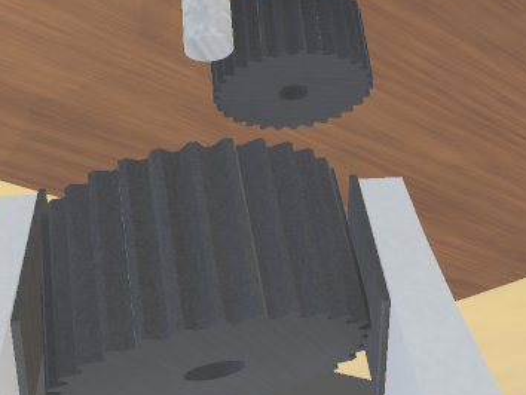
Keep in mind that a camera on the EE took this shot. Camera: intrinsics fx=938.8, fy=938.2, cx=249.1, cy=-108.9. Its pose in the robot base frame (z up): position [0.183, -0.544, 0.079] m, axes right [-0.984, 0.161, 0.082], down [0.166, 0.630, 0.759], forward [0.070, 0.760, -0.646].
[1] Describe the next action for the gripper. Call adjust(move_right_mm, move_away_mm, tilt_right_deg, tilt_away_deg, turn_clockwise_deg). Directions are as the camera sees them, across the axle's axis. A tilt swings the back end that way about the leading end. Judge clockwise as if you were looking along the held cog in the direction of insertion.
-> adjust(3.4, -4.7, -6, 0, 0)

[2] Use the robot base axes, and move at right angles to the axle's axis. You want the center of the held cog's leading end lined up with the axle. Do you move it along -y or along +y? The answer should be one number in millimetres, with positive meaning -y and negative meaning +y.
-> 4

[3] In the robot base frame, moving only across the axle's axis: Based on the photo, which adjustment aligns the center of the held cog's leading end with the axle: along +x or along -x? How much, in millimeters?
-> 4 mm -x

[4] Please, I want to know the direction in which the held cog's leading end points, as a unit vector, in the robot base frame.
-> [0.10, -0.03, -0.99]

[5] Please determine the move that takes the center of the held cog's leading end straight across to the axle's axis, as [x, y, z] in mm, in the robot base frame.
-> [-4.2, -4.0, 0.0]

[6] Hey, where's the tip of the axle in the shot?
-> (209, 48)

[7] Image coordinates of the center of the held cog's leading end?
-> (190, 208)

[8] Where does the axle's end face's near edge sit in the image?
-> (208, 35)

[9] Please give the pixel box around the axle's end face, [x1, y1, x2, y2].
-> [184, 35, 233, 61]

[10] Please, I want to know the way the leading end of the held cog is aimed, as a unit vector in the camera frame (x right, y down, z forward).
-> [-0.18, -0.75, 0.63]

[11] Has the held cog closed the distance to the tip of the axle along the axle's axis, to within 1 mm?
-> no

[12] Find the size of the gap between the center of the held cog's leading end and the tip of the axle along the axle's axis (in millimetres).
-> 20

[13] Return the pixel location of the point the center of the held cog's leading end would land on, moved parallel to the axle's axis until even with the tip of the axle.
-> (184, 68)
